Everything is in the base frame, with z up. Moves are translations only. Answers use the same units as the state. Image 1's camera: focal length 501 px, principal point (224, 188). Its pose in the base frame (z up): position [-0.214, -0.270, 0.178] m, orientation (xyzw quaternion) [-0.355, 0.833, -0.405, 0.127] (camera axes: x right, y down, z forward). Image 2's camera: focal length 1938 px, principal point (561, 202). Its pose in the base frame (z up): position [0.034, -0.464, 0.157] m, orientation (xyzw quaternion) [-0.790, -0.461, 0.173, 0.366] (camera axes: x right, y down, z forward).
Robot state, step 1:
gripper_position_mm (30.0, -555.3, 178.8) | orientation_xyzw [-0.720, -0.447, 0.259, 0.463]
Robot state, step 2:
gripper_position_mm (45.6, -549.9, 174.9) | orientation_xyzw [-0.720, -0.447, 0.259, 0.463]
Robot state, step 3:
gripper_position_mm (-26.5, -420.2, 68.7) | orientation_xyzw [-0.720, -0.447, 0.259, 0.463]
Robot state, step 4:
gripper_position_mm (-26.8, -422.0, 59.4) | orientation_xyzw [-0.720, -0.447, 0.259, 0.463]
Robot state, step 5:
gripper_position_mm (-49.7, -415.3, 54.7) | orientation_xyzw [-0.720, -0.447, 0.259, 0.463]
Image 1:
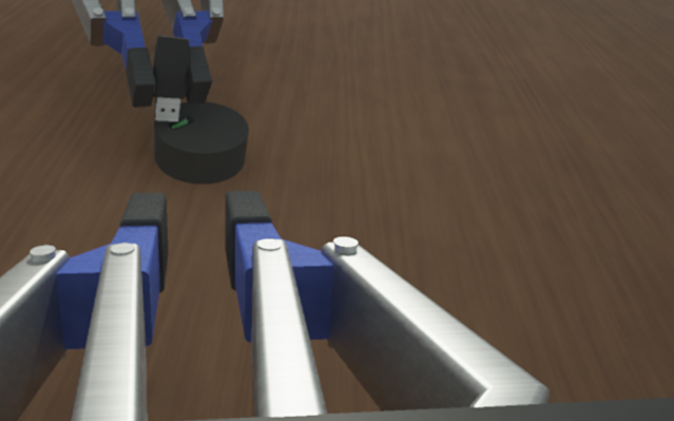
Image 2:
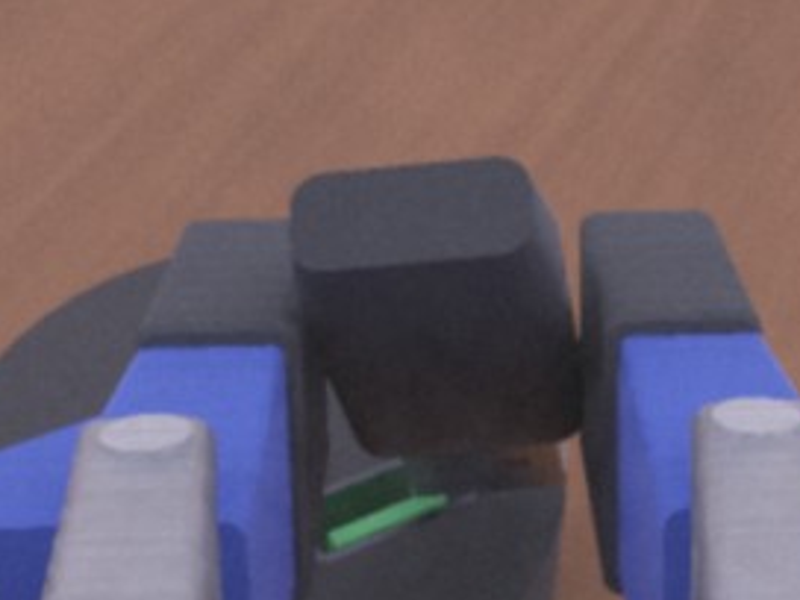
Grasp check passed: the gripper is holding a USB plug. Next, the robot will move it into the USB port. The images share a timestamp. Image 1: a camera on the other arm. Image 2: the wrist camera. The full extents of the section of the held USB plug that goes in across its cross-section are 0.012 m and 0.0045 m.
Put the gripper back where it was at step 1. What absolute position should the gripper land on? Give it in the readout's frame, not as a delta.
(30.0, -555.3, 178.8)

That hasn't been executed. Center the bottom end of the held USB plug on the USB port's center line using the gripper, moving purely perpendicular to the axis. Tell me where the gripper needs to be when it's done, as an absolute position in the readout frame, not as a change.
(-52.7, -423.1, 54.7)

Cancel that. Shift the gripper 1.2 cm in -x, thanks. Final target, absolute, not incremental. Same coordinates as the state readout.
(-61.7, -415.3, 54.7)
